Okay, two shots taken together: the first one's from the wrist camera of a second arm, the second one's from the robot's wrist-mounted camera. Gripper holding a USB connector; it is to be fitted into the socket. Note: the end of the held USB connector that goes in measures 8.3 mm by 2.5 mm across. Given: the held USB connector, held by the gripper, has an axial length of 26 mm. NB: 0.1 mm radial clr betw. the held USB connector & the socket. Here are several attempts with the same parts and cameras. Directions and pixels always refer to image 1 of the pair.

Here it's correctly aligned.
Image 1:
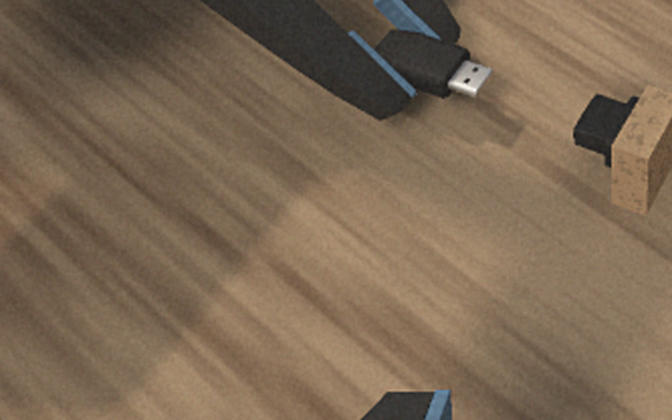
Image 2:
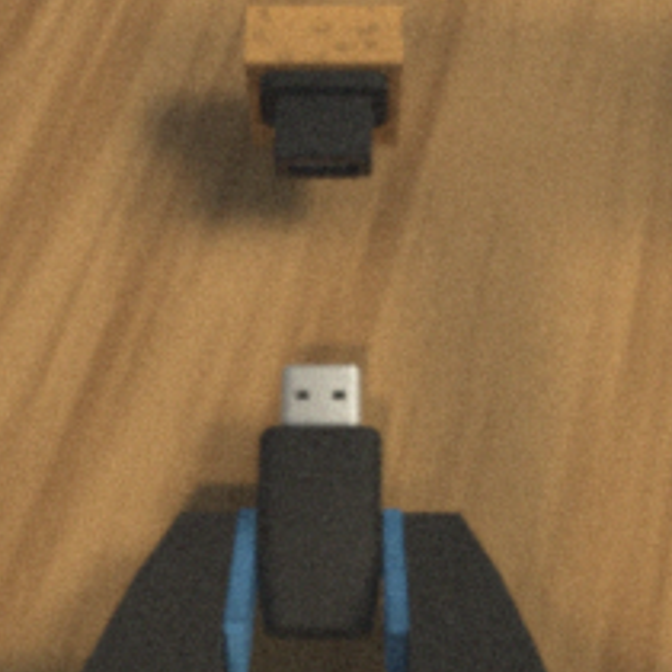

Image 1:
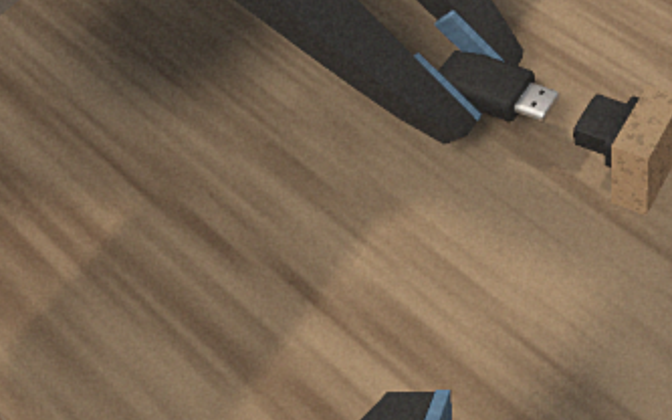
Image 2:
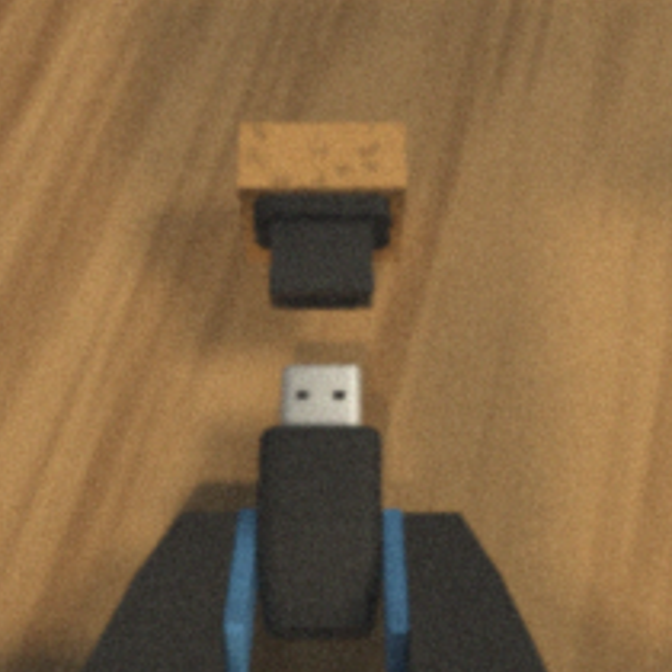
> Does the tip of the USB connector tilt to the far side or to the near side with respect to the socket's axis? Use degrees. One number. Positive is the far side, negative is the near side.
0
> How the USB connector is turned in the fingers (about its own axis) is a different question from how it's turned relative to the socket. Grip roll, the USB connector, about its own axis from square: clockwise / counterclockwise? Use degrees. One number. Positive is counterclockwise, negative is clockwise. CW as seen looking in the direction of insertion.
0
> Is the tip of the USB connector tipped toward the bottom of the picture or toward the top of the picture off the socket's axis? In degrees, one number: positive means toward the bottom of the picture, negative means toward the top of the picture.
0
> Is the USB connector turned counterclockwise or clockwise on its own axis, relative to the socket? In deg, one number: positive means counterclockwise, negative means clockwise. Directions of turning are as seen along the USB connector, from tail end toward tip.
0
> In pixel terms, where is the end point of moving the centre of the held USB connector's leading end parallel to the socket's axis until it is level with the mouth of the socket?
[584, 118]

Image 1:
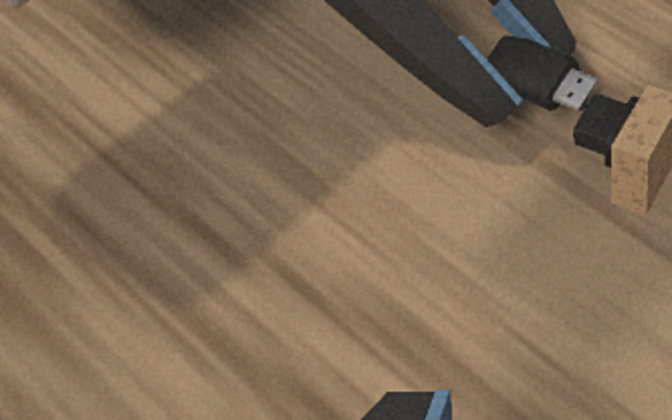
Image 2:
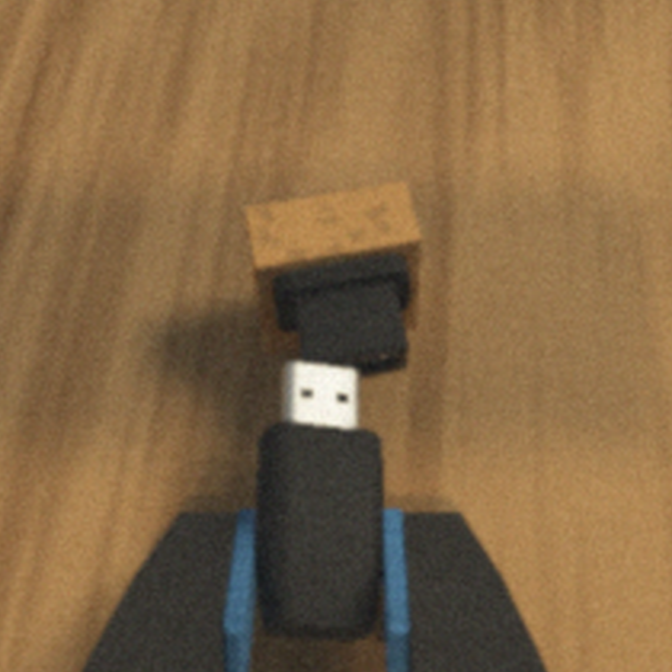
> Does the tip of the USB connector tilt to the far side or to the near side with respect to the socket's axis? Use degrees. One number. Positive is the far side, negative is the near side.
-13
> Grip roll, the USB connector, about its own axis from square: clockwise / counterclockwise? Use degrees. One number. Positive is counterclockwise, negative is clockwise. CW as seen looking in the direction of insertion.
-19
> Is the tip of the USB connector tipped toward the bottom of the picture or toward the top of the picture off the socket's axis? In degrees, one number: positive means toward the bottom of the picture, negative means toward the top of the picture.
4
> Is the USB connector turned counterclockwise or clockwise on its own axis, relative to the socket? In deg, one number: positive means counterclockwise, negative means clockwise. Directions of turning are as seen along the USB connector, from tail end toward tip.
-19
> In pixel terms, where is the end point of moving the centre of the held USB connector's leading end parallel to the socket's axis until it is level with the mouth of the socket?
[592, 97]
